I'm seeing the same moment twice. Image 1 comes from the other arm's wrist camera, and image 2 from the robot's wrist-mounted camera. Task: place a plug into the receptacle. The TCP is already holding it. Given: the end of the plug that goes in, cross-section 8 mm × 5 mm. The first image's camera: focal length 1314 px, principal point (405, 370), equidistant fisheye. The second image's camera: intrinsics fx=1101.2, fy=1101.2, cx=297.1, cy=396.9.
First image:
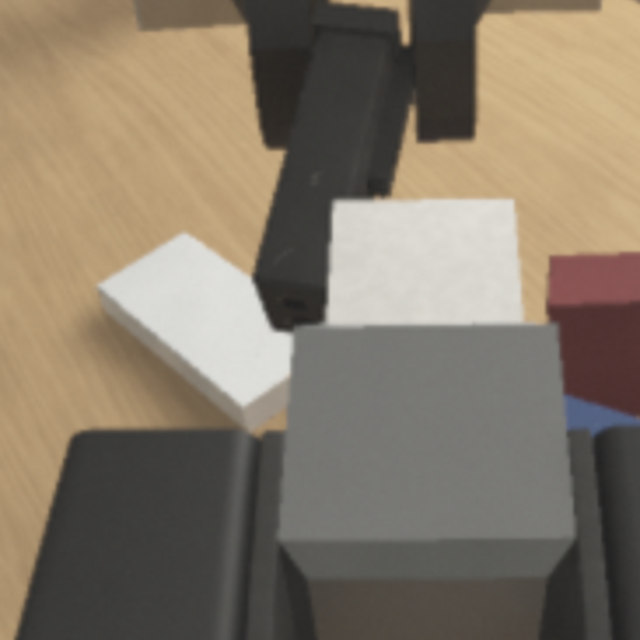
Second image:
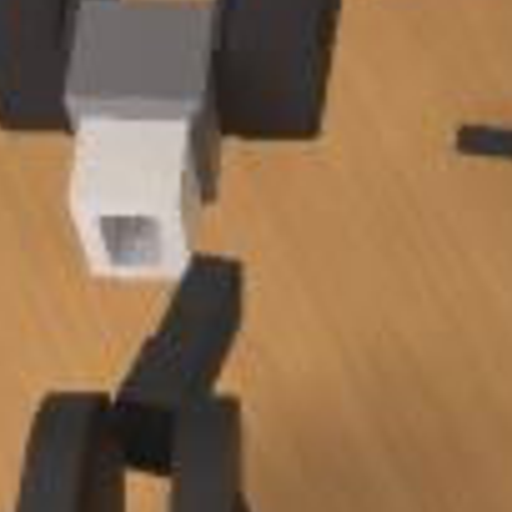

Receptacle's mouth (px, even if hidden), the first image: (424, 280)
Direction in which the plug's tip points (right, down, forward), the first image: [-0.19, 0.92, -0.35]
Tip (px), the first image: (297, 312)
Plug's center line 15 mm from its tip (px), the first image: (347, 112)
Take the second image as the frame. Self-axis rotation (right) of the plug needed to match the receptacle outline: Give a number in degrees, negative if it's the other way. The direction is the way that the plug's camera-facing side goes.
-1
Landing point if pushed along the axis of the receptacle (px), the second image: (220, 271)
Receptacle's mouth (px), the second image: (133, 242)
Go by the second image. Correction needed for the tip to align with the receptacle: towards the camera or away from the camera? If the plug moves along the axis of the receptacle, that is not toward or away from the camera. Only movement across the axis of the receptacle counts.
Towards
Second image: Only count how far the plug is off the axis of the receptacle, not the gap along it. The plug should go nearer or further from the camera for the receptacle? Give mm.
Nearer, 3.2 mm.
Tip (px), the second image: (219, 285)
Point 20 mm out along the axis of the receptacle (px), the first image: (422, 70)
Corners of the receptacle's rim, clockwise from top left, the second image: (95, 214), (157, 216), (169, 267), (111, 265)
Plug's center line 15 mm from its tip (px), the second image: (170, 394)
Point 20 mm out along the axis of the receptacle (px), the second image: (107, 436)
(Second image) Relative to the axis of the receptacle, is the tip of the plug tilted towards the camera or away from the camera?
Away
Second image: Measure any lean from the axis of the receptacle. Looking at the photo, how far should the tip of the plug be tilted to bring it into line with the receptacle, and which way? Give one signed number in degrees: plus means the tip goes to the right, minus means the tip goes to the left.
-14°
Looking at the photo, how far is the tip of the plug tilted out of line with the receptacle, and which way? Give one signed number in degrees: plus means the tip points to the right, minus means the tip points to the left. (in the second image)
14°
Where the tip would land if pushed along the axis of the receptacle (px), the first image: (296, 333)
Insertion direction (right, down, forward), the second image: [0.05, -0.90, 0.43]
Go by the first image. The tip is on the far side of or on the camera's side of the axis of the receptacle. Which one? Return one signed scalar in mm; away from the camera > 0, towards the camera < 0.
5.1
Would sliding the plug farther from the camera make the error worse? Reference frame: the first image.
Yes
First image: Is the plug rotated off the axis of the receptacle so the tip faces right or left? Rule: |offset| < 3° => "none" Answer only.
Left
